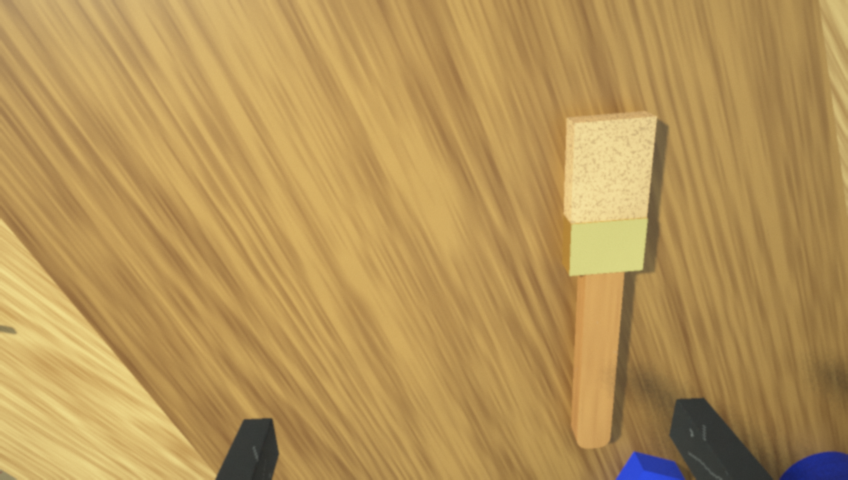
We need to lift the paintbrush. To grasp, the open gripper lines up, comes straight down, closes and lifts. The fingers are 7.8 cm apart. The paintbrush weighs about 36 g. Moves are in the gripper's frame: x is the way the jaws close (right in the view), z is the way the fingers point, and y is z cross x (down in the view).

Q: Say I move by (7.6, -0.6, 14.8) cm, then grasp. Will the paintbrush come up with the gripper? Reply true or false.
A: true

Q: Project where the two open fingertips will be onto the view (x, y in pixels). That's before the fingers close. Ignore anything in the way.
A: (520, 172) and (694, 165)
